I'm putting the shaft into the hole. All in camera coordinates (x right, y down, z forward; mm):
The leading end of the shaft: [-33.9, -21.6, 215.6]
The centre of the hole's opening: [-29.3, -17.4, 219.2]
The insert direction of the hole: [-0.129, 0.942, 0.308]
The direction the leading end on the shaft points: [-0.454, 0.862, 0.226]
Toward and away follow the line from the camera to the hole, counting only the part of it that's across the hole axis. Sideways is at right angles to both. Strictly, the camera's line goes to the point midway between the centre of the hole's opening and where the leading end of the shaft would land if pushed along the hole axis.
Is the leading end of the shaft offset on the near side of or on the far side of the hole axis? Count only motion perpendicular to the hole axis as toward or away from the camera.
Near side

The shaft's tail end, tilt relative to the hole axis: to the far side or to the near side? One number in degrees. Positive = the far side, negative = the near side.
1

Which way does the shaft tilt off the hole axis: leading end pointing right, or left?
Left

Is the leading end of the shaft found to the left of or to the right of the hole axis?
Left
